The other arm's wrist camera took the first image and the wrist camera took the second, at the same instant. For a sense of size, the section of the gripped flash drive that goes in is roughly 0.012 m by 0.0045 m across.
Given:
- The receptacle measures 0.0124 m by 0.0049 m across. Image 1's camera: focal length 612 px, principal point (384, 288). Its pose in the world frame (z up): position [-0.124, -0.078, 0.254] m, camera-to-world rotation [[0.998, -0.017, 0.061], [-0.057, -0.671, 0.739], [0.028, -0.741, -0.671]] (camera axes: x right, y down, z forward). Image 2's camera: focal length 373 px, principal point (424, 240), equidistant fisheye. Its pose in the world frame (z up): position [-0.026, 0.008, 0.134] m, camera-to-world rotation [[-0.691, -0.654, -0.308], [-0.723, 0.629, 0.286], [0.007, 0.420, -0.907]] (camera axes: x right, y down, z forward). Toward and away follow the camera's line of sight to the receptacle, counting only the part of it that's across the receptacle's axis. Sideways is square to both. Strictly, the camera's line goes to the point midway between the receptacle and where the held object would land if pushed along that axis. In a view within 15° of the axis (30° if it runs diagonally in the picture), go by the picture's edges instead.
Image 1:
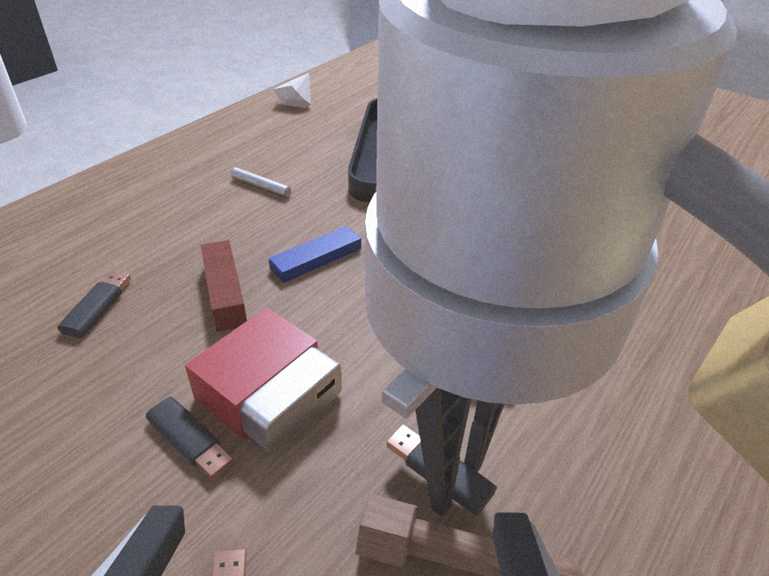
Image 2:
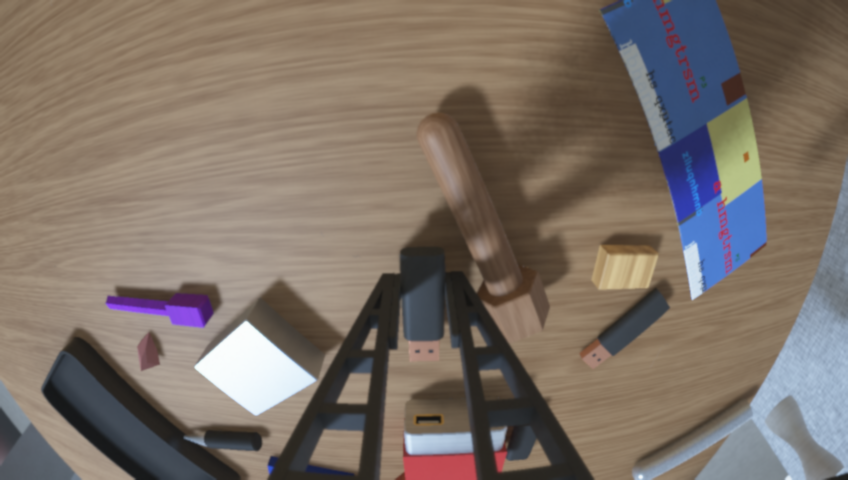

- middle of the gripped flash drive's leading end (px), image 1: (394, 435)
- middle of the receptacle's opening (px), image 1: (325, 388)
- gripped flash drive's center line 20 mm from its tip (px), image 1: (430, 460)
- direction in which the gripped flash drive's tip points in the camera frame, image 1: [-0.77, -0.44, 0.46]
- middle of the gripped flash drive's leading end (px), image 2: (424, 357)
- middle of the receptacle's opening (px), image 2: (428, 419)
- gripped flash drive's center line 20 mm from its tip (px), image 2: (423, 319)
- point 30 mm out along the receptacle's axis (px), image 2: (427, 377)
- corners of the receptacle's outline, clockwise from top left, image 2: (415, 416), (441, 415), (441, 423), (415, 423)
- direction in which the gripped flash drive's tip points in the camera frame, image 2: [0.02, 0.91, 0.42]
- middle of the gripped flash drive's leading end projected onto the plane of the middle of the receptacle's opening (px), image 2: (426, 418)
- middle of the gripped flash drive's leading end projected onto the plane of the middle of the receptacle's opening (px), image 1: (327, 388)
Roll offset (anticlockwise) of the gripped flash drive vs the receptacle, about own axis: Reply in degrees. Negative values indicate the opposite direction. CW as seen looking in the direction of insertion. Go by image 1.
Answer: 1
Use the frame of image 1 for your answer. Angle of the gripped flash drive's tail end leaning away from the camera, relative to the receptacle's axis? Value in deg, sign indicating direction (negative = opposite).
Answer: 0
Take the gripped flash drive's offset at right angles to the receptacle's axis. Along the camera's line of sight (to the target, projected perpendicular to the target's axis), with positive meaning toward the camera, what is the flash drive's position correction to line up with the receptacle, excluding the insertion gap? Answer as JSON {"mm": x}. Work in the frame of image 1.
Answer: {"mm": 1.4}
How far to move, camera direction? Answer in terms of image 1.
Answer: 1.4 mm toward the camera.
